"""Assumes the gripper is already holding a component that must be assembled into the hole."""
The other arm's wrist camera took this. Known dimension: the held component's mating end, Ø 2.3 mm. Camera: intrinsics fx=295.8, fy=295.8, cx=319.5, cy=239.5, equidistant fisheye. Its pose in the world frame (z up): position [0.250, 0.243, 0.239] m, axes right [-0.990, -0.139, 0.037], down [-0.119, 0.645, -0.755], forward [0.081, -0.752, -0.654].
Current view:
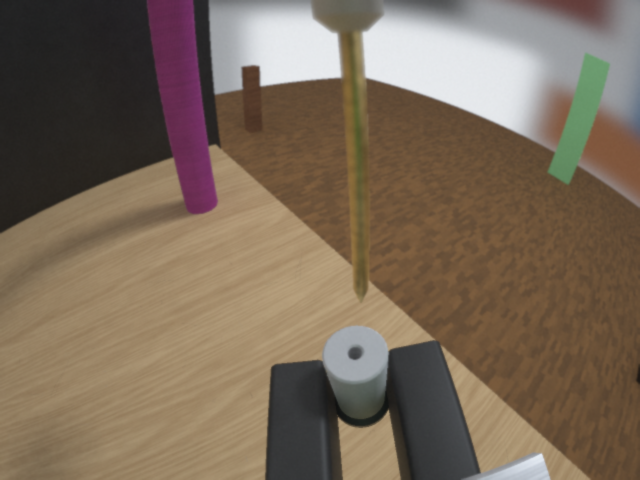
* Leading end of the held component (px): (360, 302)
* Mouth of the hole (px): (354, 352)
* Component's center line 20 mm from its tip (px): (358, 186)
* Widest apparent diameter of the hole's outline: 15 px
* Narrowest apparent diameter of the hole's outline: 13 px
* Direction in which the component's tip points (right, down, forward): [0.10, 0.78, 0.62]
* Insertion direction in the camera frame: [0.16, 0.74, 0.65]
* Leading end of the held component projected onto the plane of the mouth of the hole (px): (363, 338)
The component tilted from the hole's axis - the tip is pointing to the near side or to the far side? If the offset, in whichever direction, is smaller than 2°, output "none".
Near side
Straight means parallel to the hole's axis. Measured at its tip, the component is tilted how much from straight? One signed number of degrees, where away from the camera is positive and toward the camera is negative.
-2.6°
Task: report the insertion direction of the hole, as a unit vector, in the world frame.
[-0.19, -0.03, -0.98]
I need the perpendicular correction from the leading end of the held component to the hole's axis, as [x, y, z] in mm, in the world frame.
[1.4, 3.0, -0.4]
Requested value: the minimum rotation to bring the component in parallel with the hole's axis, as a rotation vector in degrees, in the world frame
[-3, 3, 0]
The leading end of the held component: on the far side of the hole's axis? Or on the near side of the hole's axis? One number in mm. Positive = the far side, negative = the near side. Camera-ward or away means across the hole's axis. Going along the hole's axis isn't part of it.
2.8
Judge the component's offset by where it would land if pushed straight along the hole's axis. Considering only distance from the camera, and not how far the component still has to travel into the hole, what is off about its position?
It is too far from the camera
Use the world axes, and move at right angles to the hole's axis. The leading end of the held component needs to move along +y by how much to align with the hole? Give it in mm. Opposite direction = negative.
3.0
